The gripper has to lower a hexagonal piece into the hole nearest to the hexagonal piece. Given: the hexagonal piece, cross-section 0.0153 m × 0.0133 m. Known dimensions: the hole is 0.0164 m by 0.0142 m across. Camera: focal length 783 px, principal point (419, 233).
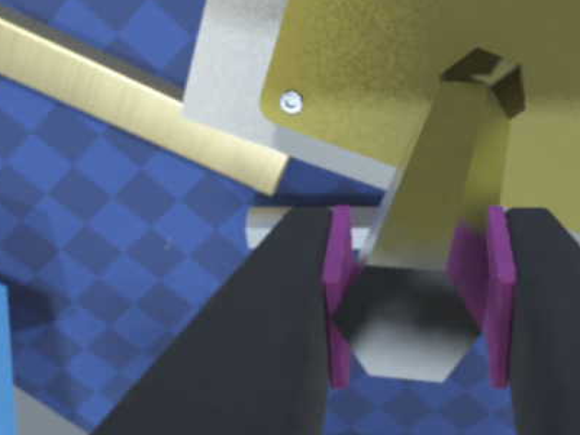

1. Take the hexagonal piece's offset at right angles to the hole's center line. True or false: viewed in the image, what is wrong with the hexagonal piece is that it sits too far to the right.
False

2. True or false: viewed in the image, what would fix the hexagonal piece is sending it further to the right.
True

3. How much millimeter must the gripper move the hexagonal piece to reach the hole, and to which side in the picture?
3.3 mm to the right

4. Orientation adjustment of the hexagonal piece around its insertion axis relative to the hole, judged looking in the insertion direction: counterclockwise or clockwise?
clockwise

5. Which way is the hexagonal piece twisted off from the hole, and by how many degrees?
Counterclockwise, 21°

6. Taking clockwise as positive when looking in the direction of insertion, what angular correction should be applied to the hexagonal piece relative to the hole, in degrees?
21°

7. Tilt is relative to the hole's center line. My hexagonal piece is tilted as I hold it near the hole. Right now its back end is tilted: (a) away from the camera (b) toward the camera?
b

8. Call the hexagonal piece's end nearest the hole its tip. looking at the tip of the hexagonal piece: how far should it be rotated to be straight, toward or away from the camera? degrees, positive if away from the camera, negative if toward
-4°

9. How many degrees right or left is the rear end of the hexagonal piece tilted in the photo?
6° left.

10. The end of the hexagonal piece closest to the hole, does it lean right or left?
It leans right.

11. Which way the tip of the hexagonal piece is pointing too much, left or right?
It points too much to the right.

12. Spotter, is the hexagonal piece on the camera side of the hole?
No

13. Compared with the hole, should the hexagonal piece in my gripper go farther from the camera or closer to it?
It should go closer to the camera.
